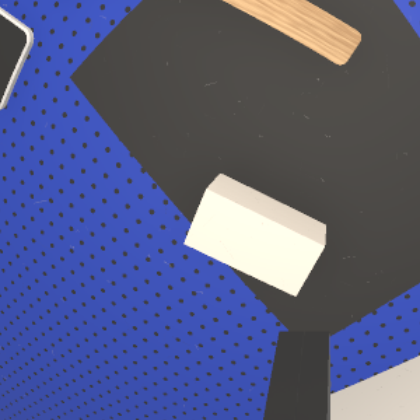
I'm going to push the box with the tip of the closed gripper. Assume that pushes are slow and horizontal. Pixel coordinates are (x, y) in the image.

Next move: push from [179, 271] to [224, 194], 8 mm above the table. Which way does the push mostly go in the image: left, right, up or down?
up

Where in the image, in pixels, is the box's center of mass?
[257, 233]

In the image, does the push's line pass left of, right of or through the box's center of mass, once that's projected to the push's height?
Left of it

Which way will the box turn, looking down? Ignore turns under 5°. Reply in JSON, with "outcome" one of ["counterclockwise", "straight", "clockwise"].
{"outcome": "clockwise"}
